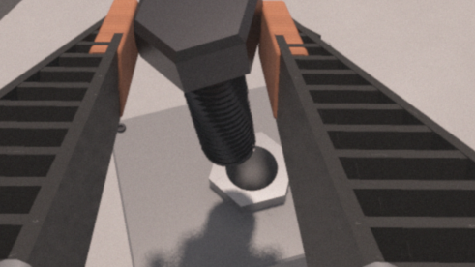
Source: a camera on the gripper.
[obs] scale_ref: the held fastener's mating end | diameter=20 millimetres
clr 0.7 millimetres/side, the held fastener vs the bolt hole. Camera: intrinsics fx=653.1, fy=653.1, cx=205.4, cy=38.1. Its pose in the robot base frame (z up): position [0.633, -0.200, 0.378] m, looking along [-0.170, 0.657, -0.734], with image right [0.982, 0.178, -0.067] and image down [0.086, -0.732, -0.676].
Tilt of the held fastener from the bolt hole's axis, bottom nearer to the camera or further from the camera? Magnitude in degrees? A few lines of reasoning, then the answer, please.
Bottom at (228, 142)
50 mm back along its center line: (209, 64)
If it were straight, that would be at (221, 48)
The difference has a component of 13.9 px nearer to the camera
At about 2.56 px/mm, that's 13.9 / 2.56 = 5.4 mm
Its rear end leans asin(5.4 / 50) = 6° that way, so its bottom points further from the camera
Answer: further, 6 degrees
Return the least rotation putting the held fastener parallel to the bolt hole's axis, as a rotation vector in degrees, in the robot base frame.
[-7, 3, 0]
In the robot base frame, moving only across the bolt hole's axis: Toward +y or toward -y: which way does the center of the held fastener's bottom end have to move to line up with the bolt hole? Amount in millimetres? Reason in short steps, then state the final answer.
Move to the right ≈ 8.2 mm, along [0.98, 0.19, 0.00]
Move further from the camera ≈ 11.9 mm, along [-0.19, 0.98, 0.00]
y: 8.2 × 0.19 + 11.9 × 0.98 = 13.2 mm
Answer: +y, 13.2 mm
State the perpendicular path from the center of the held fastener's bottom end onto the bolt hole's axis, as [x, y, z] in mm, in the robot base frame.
[5.8, 13.2, 0.0]
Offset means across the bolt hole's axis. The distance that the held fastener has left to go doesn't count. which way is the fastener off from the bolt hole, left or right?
left
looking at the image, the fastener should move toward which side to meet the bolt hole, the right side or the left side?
the right side
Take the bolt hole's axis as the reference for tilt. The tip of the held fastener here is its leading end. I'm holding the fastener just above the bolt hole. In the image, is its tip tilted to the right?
Yes
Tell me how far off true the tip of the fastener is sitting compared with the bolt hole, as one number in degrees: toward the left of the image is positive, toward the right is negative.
-4°
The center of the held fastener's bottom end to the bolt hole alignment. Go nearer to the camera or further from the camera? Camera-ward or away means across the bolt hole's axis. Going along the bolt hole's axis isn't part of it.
further
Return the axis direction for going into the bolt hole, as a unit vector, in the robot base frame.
[0.00, 0.00, -1.00]
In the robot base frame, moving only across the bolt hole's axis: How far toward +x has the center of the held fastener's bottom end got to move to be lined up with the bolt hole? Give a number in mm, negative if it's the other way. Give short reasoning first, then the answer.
Move to the right ≈ 8.2 mm, along [0.98, 0.19, 0.00]
Move further from the camera ≈ 11.9 mm, along [-0.19, 0.98, 0.00]
x: 8.2 × 0.98 + 11.9 × -0.19 = 5.8 mm
Answer: 5.8
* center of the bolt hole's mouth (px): (251, 167)
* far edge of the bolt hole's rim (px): (250, 145)
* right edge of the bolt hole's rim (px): (277, 166)
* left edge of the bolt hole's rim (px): (225, 168)
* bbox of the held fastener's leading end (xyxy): [203, 120, 254, 166]
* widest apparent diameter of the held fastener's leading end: 51 px
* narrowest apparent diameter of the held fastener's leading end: 46 px
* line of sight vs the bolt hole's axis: 31 degrees
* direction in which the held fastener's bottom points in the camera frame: [0.14, 0.59, 0.80]
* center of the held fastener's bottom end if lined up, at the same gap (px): (250, 114)
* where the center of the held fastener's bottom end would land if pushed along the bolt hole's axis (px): (232, 194)
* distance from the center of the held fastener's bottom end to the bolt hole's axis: 14.4 mm
